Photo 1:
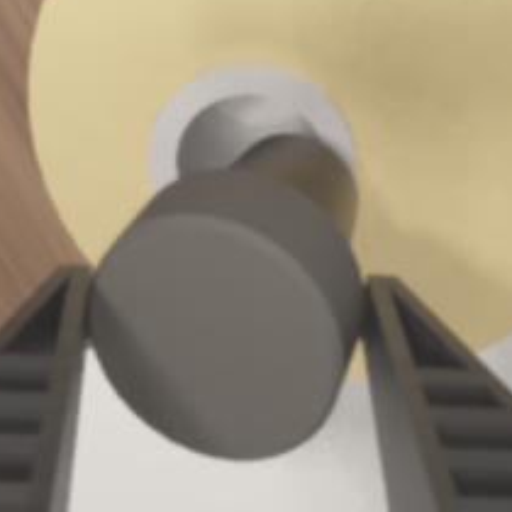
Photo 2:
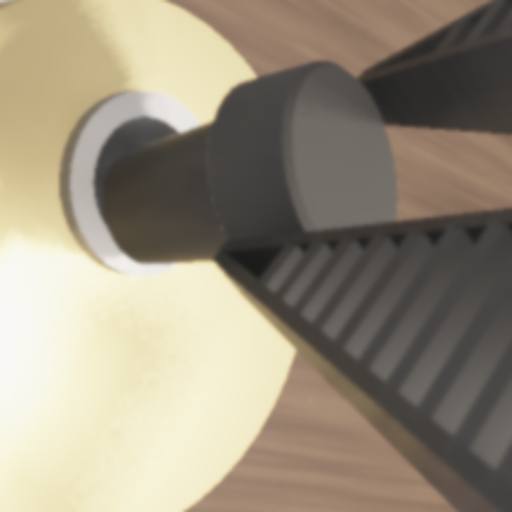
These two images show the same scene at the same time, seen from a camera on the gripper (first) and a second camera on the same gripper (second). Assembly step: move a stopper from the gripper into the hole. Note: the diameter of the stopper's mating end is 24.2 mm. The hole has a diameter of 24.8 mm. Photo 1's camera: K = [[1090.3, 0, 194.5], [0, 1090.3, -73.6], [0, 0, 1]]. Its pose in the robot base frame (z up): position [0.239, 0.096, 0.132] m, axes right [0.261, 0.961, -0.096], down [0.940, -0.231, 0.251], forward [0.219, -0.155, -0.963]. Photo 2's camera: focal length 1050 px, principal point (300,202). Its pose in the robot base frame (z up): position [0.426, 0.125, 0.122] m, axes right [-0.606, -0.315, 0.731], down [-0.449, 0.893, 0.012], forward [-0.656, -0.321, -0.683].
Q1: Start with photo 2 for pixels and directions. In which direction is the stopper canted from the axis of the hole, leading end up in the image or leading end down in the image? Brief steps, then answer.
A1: Leading end at (142,208)
30 mm back along its center line: (282,179)
If it were straight, that would be at (261,211)
The difference has a component of 32.2 px up in the image
At about 6.28 px/mm, that's 32.2 / 6.28 = 5.1 mm
Its rear end leans asin(5.1 / 30) = 10° that way, so its leading end points down in the image
=> Down

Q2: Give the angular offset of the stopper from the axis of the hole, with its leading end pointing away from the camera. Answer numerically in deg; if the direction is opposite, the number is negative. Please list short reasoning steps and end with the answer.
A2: Leading end at (142,208)
30 mm back along its center line: (282,179)
If it were straight, that would be at (261,211)
The difference has a component of 24.2 px farther from the camera
At about 4.39 px/mm, that's 24.2 / 4.39 = 5.5 mm
Its rear end leans asin(5.5 / 30) = 11° that way, so its leading end points closer to the camera
=> -11

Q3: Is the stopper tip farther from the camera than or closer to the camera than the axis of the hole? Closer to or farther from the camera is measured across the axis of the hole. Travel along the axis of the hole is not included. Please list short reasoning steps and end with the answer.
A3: Photo 2: leading end at (142,208), hole at (148,183)
Photo 1: leading end at (295,193), hole at (250,164)
Let g be the gap along the axis, d the offset away from photo 2's camera, and s the offset downward in photo 2
s ≈ 4.5 mm
In photo 2 it looks -1.1 mm out along the axis: 0.63 g + 0.78 d - 0.01 s = -1.1
In photo 1 it looks 3.7 mm out along the axis: 0.45 g - 0.62 d - 0.64 s = 3.7
Solving: g = 6.0 mm, d = -6.2 mm
=> Closer
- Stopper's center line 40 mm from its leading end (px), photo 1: (213,333)
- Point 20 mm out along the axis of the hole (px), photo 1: (244,226)
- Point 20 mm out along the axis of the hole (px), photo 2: (221,183)
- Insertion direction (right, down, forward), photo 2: [-0.73, -0.01, 0.68]
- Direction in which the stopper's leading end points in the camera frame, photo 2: [-0.83, 0.16, 0.53]
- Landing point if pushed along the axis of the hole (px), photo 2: (121,207)
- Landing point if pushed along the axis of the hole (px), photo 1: (295,175)
